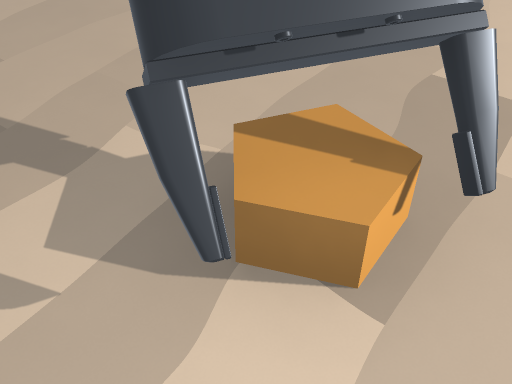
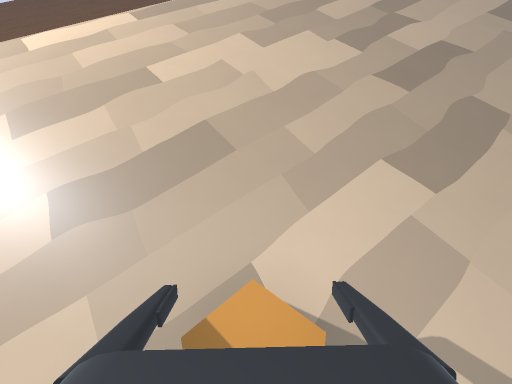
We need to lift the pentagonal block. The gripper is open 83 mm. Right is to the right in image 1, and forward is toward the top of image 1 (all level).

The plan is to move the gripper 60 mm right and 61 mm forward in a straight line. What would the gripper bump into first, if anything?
The pentagonal block
